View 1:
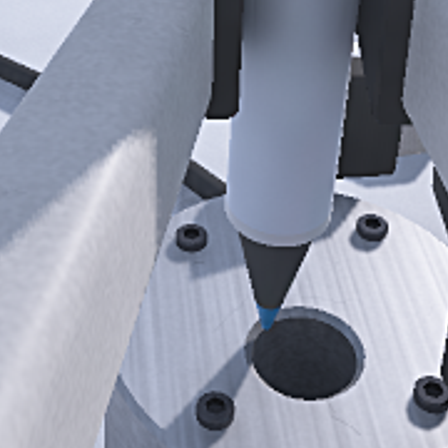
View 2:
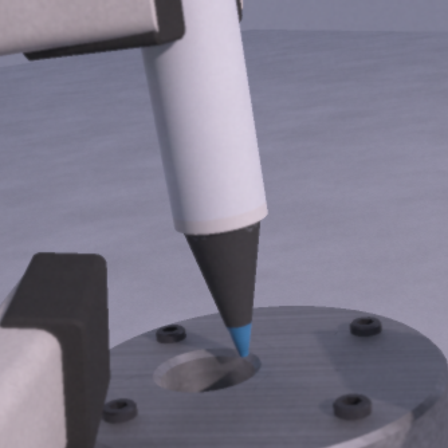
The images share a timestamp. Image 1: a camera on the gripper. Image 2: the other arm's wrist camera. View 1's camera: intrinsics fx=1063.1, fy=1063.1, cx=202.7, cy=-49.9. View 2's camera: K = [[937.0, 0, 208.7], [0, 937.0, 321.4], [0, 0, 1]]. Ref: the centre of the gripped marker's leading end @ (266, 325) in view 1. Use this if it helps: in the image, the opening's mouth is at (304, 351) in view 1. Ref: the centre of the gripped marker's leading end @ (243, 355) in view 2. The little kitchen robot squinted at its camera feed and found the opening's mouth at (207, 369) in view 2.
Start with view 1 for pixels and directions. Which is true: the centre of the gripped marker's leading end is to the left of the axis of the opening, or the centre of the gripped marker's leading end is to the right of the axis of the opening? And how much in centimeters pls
left, 0.6 cm
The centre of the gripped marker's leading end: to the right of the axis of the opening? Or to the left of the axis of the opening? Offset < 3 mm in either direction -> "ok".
left
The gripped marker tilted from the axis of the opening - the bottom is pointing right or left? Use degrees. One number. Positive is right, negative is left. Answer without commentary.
-2
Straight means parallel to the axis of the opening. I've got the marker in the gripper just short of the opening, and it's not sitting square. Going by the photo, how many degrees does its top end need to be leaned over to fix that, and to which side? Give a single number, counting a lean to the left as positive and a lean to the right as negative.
2°
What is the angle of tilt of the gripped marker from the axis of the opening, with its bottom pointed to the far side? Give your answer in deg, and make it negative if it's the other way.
2
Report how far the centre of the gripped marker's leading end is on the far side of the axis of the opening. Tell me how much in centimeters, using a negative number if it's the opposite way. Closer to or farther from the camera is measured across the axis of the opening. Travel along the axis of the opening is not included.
0.4
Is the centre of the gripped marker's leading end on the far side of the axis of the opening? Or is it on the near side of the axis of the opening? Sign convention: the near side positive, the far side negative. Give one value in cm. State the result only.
-0.4
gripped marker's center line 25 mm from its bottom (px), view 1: (278, 203)
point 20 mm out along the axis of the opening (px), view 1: (313, 250)
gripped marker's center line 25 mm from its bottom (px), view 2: (219, 214)
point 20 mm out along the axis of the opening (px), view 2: (191, 254)
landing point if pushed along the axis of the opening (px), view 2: (244, 356)
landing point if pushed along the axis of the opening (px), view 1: (266, 326)
